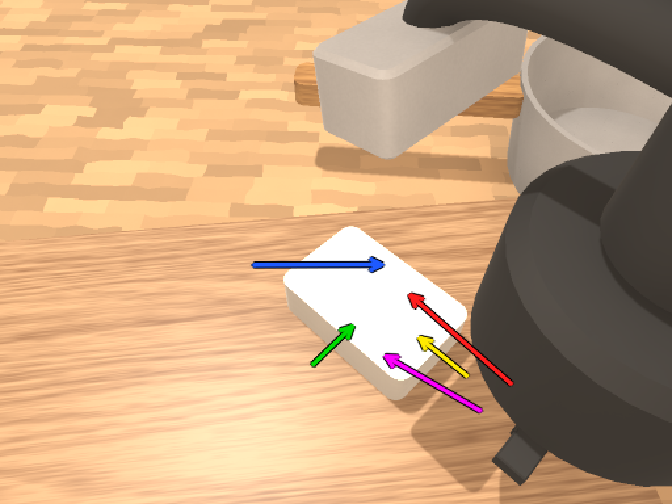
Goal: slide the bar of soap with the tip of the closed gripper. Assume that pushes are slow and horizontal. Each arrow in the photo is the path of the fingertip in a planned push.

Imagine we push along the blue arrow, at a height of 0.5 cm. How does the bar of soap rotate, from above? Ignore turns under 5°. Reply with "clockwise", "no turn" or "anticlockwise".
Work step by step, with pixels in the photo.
The push goes from (254, 265) to (381, 264).
In the photo, it goes mostly right.
The center of mass is at (371, 307). Projected to the push's height, it's at (371, 314).
The push's line passes above the center of mass.
Pushing right, above the center of mass, turns it clockwise.
Answer: clockwise
